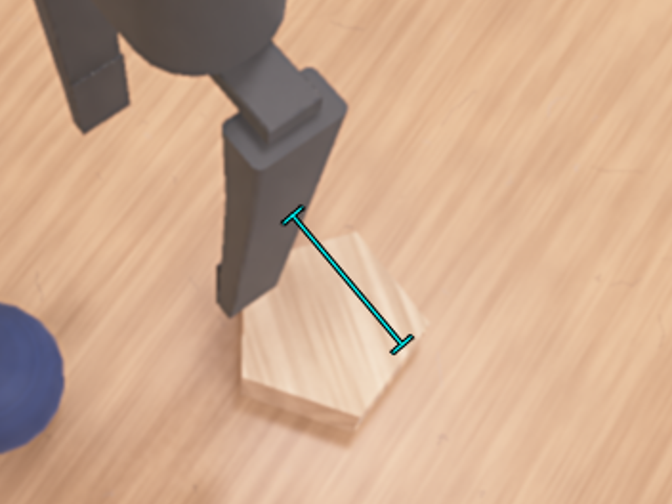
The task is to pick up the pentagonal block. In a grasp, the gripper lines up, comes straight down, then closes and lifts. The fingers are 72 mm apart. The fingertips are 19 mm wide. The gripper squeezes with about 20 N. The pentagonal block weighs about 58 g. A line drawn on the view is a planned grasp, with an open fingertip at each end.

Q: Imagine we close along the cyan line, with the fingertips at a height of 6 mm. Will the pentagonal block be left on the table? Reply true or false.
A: true
